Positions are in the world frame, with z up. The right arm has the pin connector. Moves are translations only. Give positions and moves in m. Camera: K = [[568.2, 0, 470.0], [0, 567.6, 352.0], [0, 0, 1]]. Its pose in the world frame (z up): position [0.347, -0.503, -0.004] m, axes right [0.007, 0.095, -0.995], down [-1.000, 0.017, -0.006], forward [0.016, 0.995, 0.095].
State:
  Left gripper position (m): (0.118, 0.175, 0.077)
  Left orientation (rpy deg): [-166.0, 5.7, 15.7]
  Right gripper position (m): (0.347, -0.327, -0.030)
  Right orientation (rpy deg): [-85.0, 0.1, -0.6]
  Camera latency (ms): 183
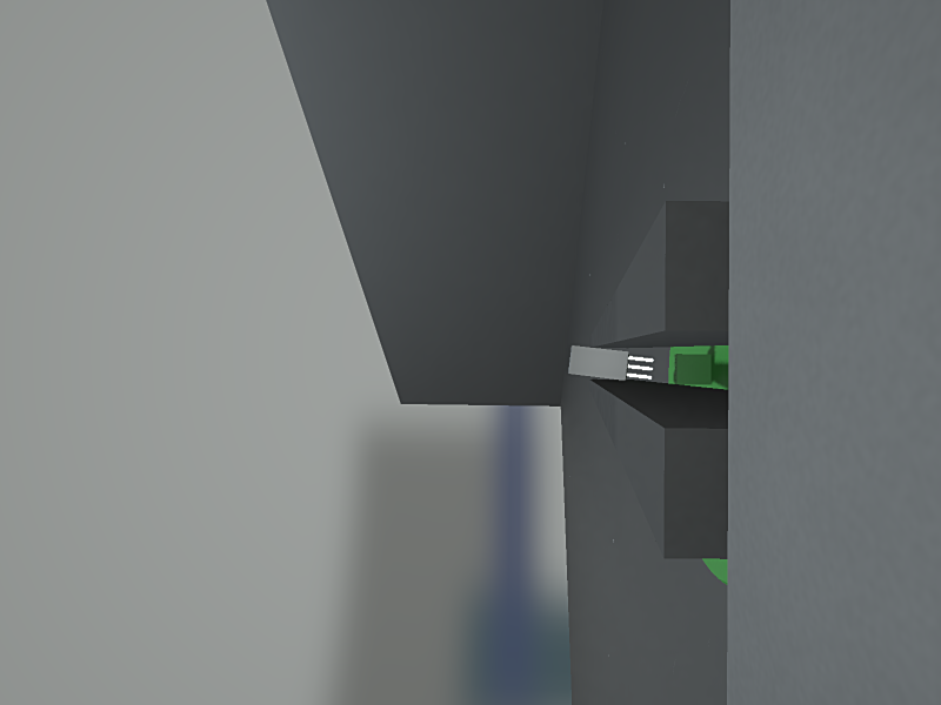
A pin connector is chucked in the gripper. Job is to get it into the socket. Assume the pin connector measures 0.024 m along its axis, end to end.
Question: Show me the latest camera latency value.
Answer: 183 ms
